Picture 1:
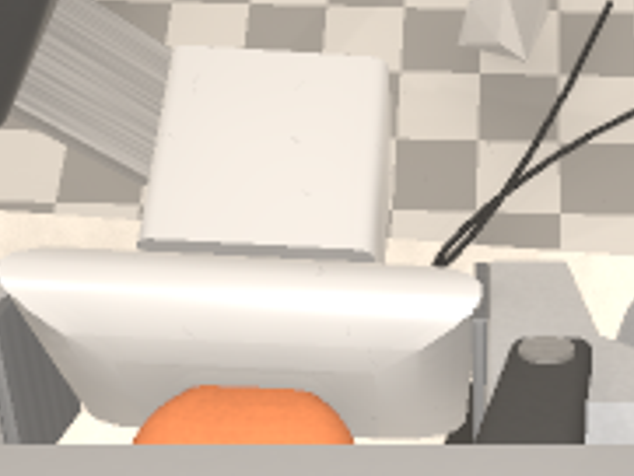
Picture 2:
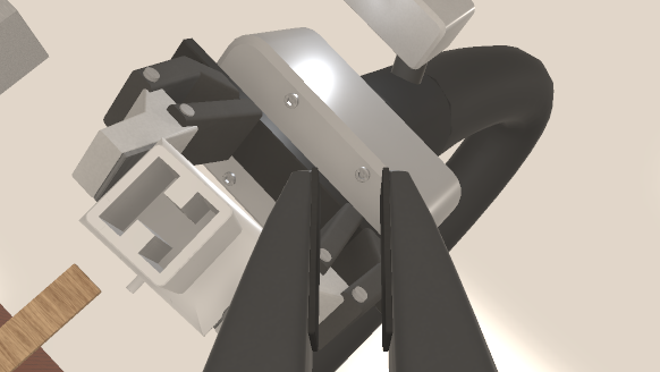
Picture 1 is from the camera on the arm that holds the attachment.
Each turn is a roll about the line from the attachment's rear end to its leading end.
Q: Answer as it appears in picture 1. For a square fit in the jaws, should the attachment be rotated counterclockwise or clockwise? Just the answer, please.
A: counterclockwise
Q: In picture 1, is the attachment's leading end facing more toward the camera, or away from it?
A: away
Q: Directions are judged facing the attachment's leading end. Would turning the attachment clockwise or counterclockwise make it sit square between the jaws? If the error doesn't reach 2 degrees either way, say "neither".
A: clockwise
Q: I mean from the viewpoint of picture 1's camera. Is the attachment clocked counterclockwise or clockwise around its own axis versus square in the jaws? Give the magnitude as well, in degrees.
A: clockwise, 4 degrees
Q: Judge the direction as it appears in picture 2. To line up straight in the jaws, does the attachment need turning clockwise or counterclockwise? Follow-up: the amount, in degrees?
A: clockwise, 4 degrees
